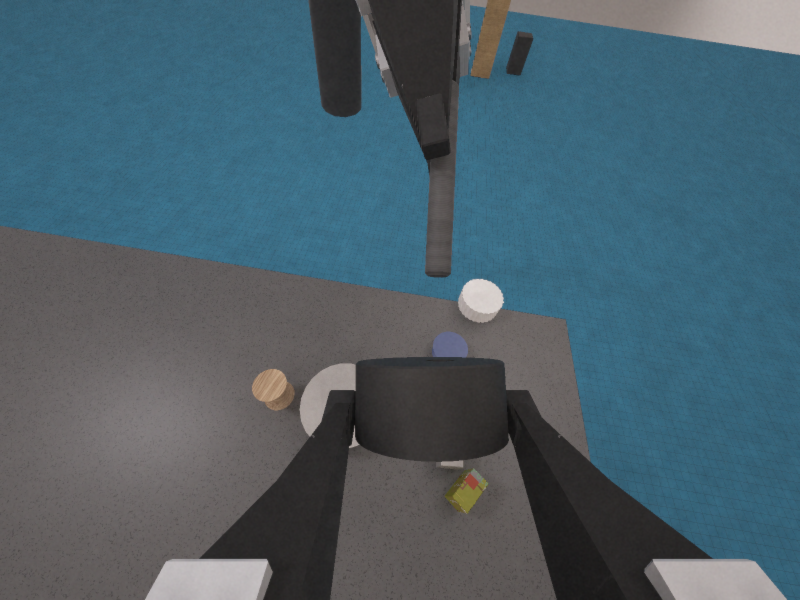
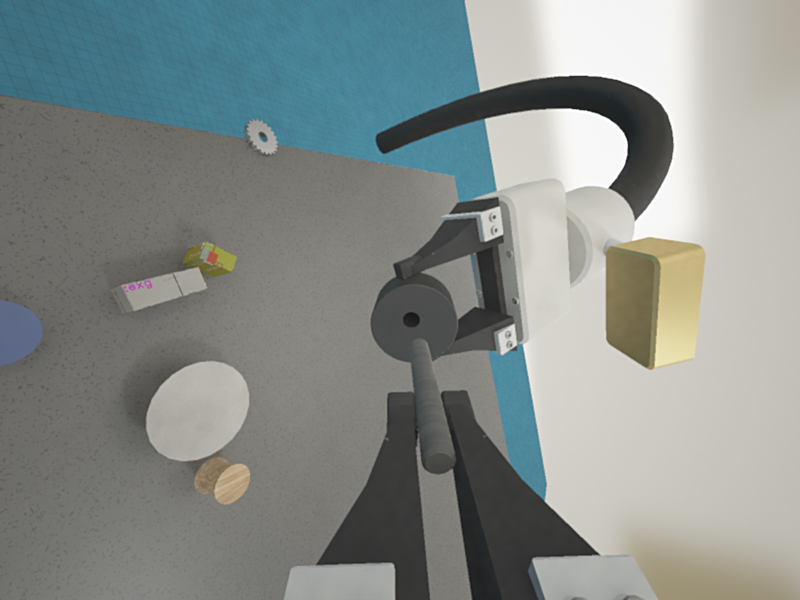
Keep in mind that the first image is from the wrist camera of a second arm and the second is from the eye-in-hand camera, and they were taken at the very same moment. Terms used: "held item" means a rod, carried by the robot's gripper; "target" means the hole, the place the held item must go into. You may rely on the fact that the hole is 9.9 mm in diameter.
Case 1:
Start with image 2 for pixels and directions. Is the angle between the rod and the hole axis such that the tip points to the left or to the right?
left
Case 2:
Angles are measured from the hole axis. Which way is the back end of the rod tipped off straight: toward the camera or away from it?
The back end is tipped toward the camera.
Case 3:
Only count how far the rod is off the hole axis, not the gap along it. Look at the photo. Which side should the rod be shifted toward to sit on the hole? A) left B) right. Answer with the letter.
A
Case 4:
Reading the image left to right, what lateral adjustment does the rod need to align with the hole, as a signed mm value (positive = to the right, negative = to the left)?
-3.8 mm
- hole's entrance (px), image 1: (440, 360)
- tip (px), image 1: (437, 276)
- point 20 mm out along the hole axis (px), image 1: (438, 303)
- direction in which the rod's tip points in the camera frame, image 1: [-0.05, 1.00, -0.05]
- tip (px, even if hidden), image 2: (418, 346)
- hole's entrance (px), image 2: (411, 319)
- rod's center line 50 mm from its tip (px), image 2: (430, 414)
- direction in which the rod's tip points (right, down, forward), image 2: [-0.02, -0.29, 0.96]
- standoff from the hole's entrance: 29.3 mm
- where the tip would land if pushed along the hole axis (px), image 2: (418, 319)
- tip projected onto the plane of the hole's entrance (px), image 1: (440, 361)
